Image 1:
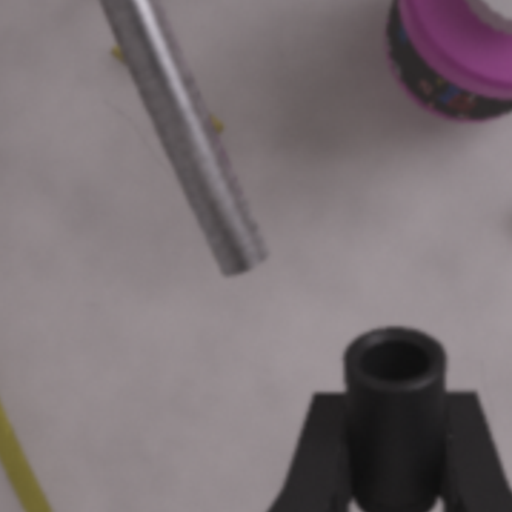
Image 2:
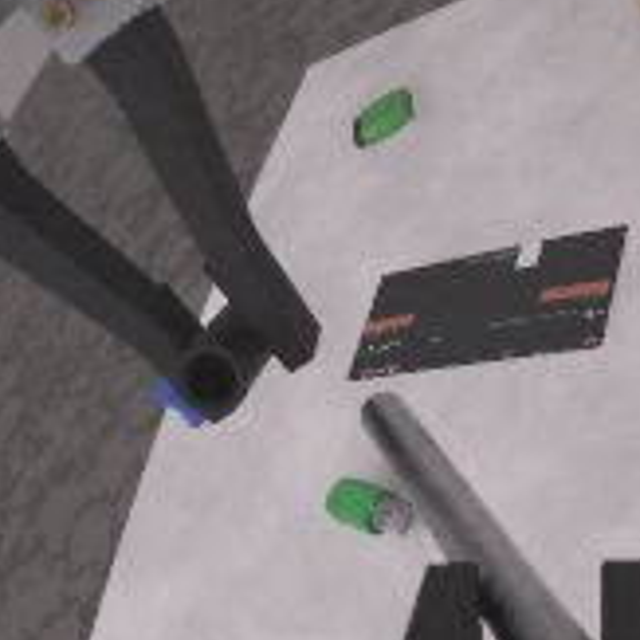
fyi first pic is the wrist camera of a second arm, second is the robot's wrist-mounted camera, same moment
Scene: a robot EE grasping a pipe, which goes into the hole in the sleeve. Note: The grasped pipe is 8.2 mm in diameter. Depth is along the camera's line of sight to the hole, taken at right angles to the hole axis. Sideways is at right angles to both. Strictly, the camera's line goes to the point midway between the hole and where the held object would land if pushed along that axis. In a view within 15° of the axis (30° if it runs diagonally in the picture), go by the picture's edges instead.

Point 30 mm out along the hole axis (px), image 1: [393, 136]
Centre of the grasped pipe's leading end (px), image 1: [245, 263]

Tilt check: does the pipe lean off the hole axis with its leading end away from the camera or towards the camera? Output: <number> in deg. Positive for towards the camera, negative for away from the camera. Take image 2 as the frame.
-14.1

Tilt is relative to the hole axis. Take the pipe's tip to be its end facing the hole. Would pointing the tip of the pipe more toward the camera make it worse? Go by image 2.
No
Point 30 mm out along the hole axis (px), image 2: [153, 457]
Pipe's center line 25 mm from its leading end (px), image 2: [421, 468]

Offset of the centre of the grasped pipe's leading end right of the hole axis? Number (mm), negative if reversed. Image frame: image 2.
29.5

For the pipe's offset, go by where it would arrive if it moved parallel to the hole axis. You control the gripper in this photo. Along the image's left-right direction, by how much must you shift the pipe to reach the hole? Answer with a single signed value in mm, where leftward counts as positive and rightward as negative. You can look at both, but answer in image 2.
+29.5 mm
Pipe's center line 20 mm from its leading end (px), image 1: [192, 147]
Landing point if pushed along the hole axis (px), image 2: [385, 410]
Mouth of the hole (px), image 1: [394, 354]
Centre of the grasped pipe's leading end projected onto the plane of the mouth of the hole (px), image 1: [247, 272]
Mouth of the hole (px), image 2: [209, 381]

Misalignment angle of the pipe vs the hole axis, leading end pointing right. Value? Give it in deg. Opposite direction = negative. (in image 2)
-15.3

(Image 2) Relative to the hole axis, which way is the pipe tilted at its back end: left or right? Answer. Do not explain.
Right
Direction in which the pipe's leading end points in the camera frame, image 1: [0.33, 0.83, 0.45]
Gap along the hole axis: 1.6 mm
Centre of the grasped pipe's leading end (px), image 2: [383, 414]

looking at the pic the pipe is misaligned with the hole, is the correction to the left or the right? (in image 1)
to the right

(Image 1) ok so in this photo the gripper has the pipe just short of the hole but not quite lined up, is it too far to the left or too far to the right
too far to the left
